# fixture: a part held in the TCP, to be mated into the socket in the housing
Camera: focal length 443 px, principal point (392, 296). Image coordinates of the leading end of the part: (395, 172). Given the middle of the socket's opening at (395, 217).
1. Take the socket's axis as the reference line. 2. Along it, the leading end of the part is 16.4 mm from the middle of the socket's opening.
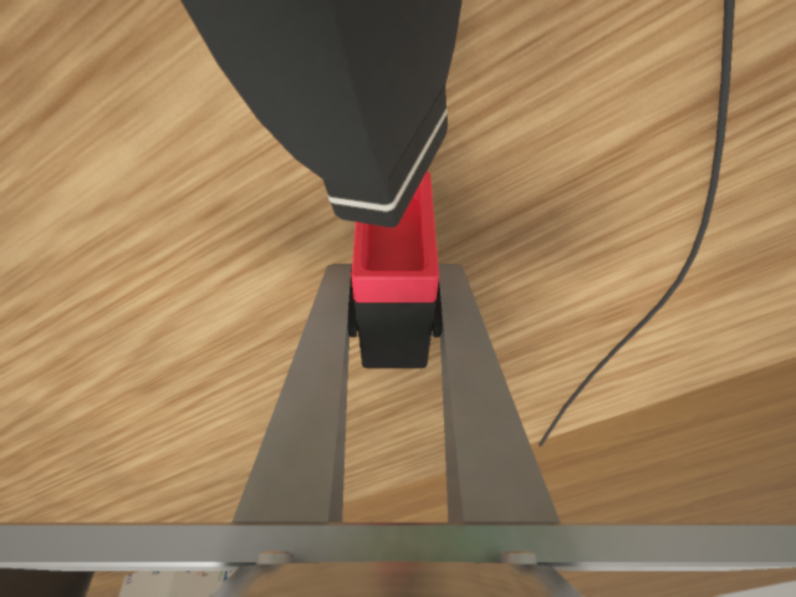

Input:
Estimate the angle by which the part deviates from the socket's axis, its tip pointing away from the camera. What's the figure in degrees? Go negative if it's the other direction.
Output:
-1

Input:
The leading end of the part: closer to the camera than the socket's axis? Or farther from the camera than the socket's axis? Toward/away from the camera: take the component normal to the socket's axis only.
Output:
Closer

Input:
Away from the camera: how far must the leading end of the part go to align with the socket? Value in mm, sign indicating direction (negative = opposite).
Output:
6

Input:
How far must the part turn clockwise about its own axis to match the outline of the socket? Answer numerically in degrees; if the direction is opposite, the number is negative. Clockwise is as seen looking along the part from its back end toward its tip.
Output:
-22

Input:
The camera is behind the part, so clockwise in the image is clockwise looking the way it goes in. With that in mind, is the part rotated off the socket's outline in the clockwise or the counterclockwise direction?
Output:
It's rotated off in the clockwise direction.

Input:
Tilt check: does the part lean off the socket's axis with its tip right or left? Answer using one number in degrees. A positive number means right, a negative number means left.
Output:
9

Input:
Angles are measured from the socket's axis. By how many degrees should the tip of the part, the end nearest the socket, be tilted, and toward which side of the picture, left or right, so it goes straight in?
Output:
9° to the left

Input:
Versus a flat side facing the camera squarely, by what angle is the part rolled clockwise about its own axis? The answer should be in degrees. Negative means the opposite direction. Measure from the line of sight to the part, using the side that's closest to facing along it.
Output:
28

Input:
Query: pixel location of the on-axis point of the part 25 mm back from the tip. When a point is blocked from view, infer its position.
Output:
(369, 24)

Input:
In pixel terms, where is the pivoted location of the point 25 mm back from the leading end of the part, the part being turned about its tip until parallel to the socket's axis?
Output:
(397, 23)
